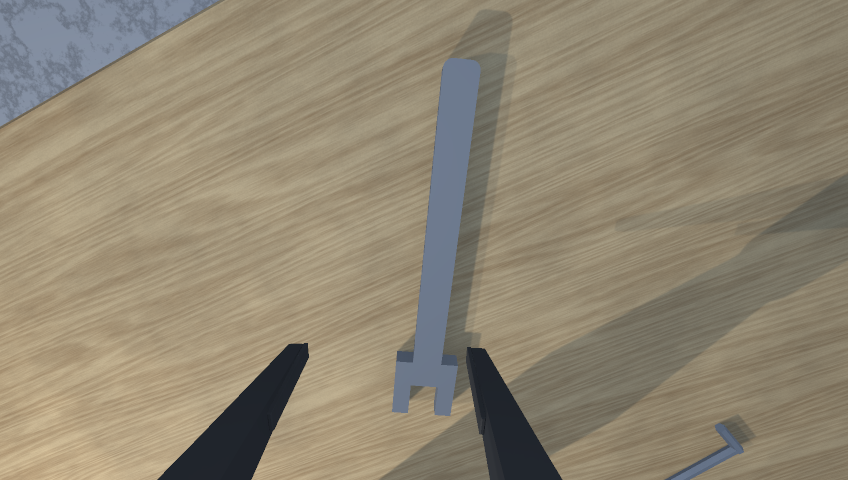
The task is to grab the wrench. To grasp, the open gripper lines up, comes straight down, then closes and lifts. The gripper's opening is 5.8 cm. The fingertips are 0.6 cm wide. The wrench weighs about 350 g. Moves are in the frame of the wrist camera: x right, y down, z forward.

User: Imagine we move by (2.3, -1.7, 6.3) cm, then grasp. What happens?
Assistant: The fingers miss it, and close on air.
